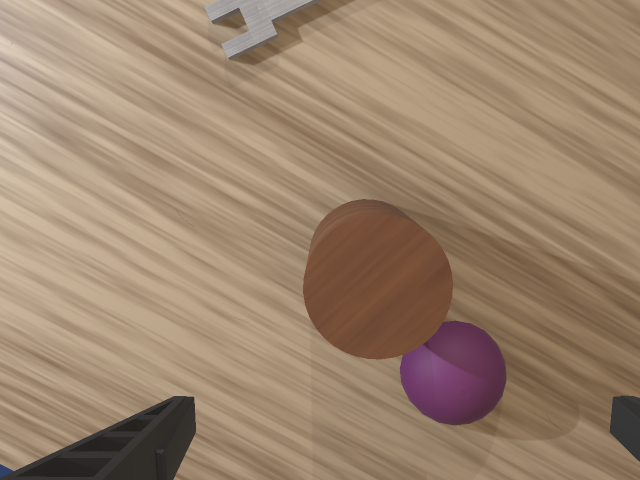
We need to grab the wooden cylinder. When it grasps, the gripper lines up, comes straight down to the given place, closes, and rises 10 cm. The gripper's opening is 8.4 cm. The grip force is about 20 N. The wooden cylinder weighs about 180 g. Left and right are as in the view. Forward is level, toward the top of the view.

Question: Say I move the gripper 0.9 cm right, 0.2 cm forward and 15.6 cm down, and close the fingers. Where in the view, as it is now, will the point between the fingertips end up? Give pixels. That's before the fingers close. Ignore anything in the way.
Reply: (376, 254)

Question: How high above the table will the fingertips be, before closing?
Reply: 5.5 cm

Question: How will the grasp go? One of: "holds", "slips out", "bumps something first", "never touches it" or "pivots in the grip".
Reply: holds

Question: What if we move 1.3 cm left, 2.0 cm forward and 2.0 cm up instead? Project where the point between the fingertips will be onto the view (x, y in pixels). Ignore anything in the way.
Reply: (338, 361)

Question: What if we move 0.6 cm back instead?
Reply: (400, 441)

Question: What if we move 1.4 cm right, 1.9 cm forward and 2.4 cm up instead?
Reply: (519, 375)
